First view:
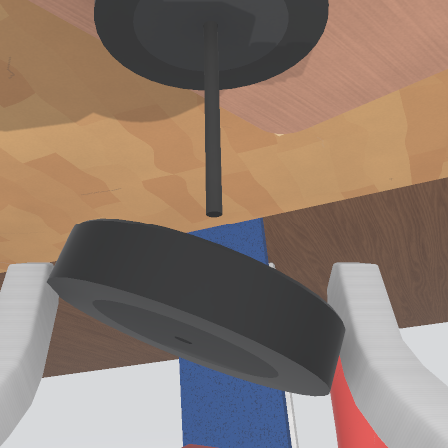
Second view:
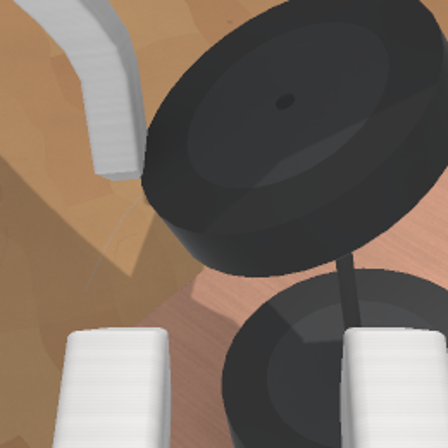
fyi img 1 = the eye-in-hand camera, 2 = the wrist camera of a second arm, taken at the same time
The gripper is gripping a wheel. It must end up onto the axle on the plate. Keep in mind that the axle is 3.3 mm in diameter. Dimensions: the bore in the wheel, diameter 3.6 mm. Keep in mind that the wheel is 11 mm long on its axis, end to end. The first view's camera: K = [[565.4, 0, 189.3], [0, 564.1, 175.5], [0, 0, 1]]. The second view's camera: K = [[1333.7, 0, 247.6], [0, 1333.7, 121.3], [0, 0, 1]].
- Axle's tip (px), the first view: (214, 214)
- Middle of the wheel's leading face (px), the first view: (204, 284)
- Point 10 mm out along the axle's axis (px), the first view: (215, 261)
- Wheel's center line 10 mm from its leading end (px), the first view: (186, 333)
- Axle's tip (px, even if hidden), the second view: (336, 199)
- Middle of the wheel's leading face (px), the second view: (316, 148)
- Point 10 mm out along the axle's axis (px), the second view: (331, 157)
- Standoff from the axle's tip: 14.0 mm
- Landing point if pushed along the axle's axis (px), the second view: (324, 207)
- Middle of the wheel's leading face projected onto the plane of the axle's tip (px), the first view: (203, 217)
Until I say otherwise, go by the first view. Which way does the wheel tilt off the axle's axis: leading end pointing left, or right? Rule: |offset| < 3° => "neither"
Right
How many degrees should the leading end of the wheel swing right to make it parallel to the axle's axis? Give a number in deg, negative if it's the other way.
-20
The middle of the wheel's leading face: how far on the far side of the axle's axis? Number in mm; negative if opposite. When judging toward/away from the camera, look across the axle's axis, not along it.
1.7
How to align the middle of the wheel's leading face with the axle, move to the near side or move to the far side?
Near side
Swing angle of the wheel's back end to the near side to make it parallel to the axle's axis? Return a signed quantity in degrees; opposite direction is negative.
-1
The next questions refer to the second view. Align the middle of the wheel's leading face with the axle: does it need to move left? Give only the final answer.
No
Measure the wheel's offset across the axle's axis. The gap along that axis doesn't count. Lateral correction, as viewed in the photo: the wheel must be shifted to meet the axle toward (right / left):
Right
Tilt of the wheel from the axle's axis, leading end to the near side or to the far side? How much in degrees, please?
Near side, 1°
